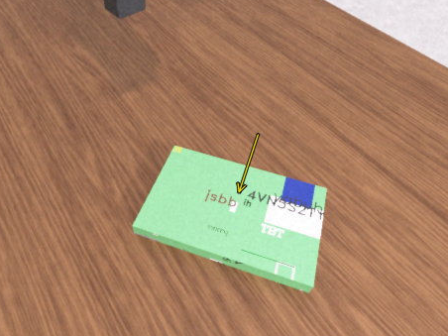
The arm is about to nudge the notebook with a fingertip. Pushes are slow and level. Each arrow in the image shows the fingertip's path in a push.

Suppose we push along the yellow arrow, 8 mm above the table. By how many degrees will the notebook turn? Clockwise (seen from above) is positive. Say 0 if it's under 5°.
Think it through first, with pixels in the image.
The push goes from (258, 134) to (239, 191).
In the image, it goes mostly down.
The center of mass is at (233, 210).
The push's line passes through the center of mass.
Pushing down, through the center of mass, slides it with almost no turn.
Answer: 0
